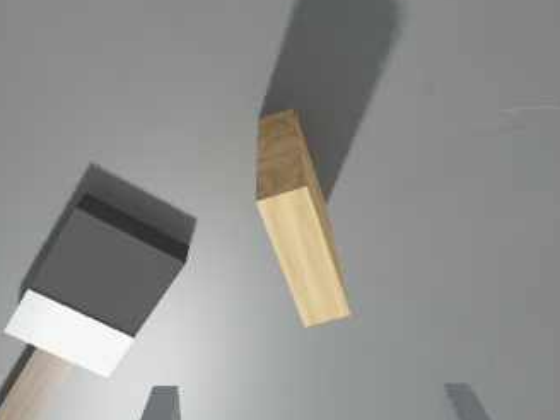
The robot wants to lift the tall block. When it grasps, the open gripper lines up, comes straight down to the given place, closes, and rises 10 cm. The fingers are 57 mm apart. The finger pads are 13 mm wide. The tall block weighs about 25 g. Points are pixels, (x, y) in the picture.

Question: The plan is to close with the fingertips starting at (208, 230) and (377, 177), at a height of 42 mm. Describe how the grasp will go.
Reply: It's held firmly, and lifts cleanly.
